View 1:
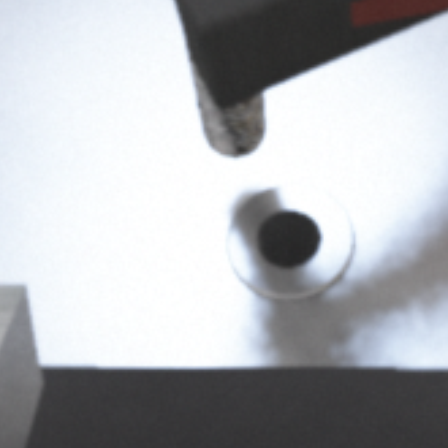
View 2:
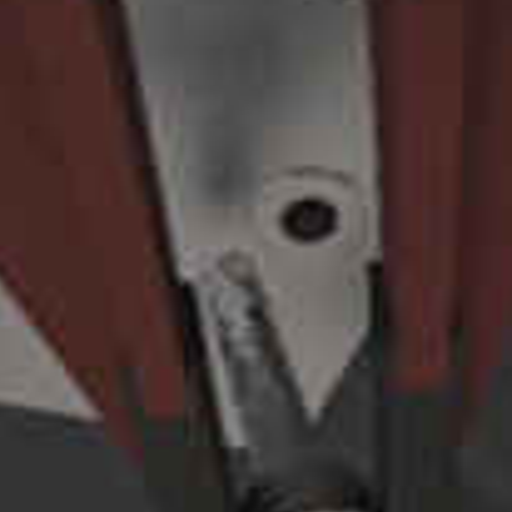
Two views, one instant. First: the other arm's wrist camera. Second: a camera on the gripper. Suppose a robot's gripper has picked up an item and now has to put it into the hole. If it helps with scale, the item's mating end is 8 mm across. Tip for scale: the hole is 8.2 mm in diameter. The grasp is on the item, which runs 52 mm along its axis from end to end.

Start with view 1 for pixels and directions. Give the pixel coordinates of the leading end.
x=234, y=130
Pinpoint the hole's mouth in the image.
x=289, y=238
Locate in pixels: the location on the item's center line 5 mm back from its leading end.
x=232, y=112
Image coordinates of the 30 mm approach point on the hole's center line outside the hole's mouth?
x=262, y=105
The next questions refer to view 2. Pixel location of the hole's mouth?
x=309, y=220
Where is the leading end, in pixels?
x=228, y=275
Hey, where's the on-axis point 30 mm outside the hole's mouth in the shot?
x=331, y=363
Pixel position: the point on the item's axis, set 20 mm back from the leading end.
x=259, y=370
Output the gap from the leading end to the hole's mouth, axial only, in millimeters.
9.1
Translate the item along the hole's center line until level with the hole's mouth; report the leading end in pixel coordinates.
x=225, y=235
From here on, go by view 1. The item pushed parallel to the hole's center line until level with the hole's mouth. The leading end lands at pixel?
x=244, y=168
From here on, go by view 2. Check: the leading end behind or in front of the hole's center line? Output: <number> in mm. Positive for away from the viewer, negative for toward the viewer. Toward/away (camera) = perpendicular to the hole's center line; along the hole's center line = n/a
+1.2
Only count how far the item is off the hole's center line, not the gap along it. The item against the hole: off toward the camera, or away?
away
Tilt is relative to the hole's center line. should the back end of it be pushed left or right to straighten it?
left
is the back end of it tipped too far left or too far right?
right
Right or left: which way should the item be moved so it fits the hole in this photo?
right
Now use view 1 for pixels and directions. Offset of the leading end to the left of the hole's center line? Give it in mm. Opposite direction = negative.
+3.6
